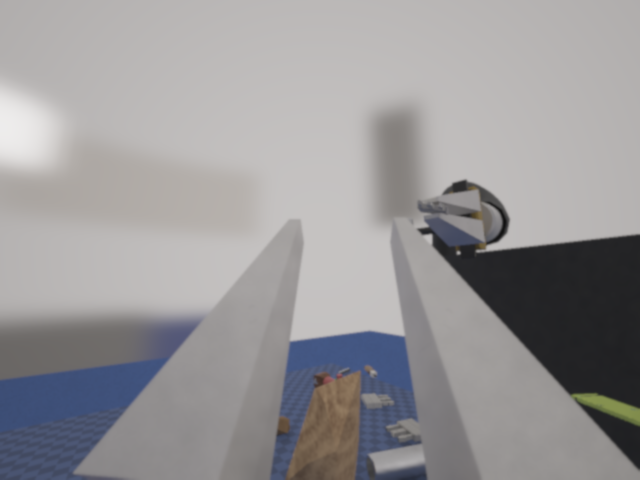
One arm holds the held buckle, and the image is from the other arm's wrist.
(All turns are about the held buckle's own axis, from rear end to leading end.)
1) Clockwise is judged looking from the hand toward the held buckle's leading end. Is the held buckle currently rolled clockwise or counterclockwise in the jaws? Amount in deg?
18° counterclockwise
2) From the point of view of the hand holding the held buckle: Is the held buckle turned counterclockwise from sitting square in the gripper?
Yes
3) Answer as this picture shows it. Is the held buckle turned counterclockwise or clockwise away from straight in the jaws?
Clockwise
